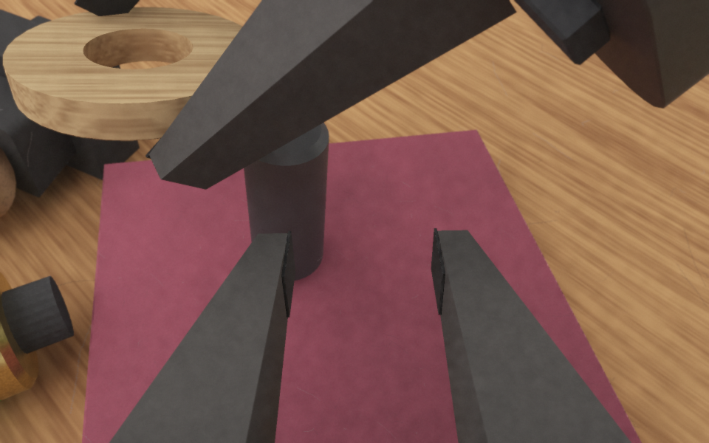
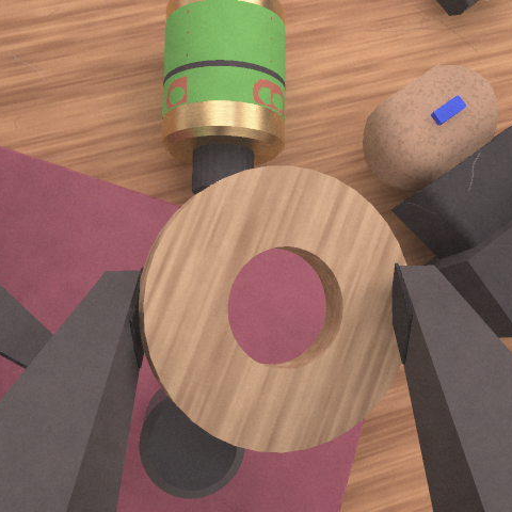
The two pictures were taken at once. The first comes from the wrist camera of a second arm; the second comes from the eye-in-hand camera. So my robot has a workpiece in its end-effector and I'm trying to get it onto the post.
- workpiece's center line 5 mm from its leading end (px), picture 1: (141, 60)
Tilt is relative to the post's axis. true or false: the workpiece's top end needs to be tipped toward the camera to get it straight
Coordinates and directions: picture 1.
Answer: true
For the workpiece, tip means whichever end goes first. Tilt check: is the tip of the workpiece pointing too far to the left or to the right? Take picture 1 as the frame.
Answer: left
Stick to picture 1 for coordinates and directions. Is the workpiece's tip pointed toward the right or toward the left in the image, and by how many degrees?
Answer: Toward the left, 3°
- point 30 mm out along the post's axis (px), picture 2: (202, 471)
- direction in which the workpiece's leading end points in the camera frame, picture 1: [-0.08, 0.78, 0.62]
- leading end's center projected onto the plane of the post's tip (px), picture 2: (263, 309)
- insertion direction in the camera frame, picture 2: [-0.15, 0.14, 0.98]
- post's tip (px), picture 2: (193, 445)
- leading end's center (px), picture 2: (272, 306)
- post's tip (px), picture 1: (285, 128)
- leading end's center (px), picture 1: (144, 81)
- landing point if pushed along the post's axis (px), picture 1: (155, 124)
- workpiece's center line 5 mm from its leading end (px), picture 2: (281, 307)
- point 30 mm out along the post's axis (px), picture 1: (282, 17)
